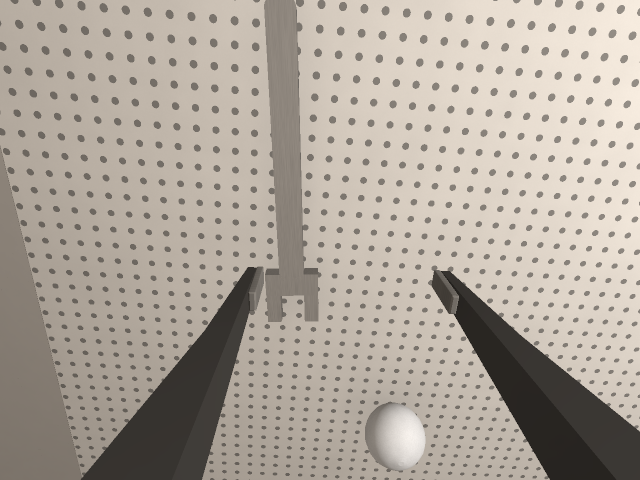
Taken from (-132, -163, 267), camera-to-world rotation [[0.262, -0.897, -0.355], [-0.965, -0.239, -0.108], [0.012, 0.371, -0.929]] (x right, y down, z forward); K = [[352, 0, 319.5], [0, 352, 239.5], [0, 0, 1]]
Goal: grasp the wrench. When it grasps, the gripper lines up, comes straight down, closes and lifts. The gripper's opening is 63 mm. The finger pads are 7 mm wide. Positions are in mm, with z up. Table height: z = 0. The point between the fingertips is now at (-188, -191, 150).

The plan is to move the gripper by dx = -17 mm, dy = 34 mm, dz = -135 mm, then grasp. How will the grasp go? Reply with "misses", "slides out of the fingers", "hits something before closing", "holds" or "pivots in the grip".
misses

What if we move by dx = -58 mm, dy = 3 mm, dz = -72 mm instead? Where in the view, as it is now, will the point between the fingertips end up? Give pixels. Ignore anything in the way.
(307, 300)

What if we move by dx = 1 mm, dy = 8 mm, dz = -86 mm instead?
(323, 205)
